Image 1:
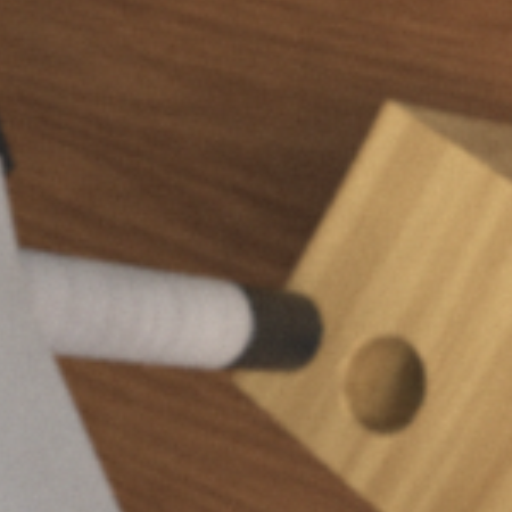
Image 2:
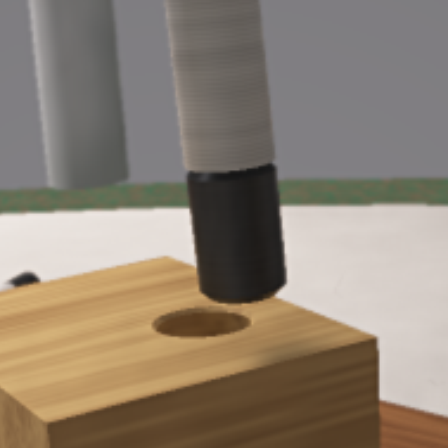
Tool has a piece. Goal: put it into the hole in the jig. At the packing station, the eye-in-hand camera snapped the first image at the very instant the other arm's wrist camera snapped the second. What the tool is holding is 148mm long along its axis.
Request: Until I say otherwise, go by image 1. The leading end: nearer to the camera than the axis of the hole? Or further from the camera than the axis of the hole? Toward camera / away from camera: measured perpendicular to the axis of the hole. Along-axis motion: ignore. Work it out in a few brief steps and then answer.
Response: Image 1: leading end at (293, 332), hole at (381, 384)
Image 2: leading end at (244, 293), hole at (203, 321)
Let g be the gap along the axis, d the offset away from image 1's camera, and s the offset downward in image 1
s ≈ -5.9 mm
In image 1 it looks 10.2 mm out along the axis: 0.56 g + 0.83 d + 0.02 s = 10.2
In image 2 it looks 2.8 mm out along the axis: 0.96 g - 0.14 d + 0.26 s = 2.8
Solving: g = 5.8 mm, d = 8.5 mm
Answer: further

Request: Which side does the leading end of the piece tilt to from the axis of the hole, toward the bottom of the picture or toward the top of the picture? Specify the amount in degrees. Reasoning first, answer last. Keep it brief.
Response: Leading end at (293, 332)
30 mm back along its center line: (121, 313)
If it were straight, that would be at (115, 324)
The difference has a component of 11.8 px toward the top of the picture
At about 9.66 px/mm, that's 11.8 / 9.66 = 1.2 mm
Its tail end leans asin(1.2 / 30) = 2° that way, so its leading end points toward the bottom of the picture
Answer: 2° down

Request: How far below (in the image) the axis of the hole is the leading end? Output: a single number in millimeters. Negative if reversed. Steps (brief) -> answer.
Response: Leading end at (293, 332), hole at (381, 384)
Gap along the axis ≈ 5.8 mm
Pushed straight in, it lands at (323, 333)
Its miss has a component of 50.4 px toward the top of the picture
Scale that way ≈ 8.48 px/mm
Offset = 50.4 / 8.48 = 5.9 mm
Answer: -5.9

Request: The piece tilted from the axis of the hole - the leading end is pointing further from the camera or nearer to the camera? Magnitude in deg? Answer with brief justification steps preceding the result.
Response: Leading end at (293, 332)
30 mm back along its center line: (121, 313)
If it were straight, that would be at (115, 324)
The difference has a component of 5.2 px nearer to the camera
At about 7.22 px/mm, that's 5.2 / 7.22 = 0.7 mm
Its tail end leans asin(0.7 / 30) = 1° that way, so its leading end points further from the camera
Answer: 1° further

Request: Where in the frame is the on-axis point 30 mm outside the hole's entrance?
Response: (213, 385)

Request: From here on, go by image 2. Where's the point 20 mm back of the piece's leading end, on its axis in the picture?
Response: (224, 114)

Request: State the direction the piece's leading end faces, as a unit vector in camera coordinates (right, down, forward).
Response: [0.11, 0.90, 0.43]

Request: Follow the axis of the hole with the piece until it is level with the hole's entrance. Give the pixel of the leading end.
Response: (247, 342)

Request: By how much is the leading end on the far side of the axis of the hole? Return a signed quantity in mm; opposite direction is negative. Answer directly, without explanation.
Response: -9.2

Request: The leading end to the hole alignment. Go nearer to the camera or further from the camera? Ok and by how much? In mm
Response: 9.2 mm further

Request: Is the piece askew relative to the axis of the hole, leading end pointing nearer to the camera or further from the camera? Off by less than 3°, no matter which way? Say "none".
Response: none

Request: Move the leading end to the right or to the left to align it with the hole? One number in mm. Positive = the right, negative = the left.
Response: -4.8

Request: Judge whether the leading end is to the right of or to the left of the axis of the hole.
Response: right
